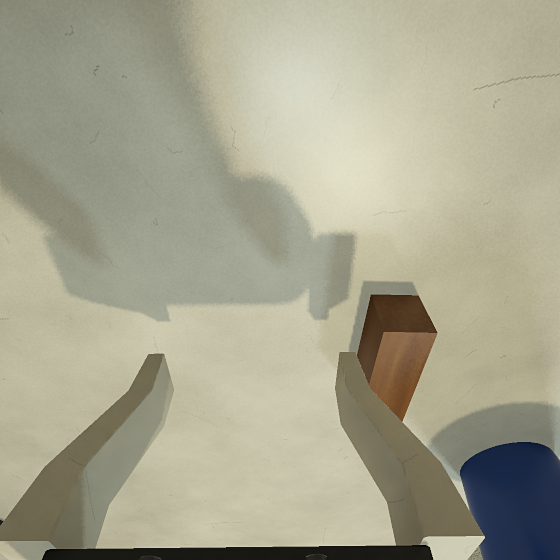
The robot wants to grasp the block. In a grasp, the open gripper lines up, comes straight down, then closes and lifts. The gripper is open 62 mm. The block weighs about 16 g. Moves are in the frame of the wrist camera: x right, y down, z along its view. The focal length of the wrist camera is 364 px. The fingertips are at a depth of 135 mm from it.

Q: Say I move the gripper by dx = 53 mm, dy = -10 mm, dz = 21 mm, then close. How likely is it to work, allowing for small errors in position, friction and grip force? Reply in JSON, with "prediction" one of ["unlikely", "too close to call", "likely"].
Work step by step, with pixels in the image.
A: Open fingertips: (309, 336) and (454, 334)
Their height above the table: 7 mm
Way in: clear.
The fingers overlap it by 15 mm from their tips.
Width at the pads: 20 mm
Once gripped, the pads press on it head-on.
Weight: about 16 g
Center of mass: (386, 363), 13 mm horizontally from the middle of where it's gripped
The pads can hold that.
Answer: {"prediction": "likely"}
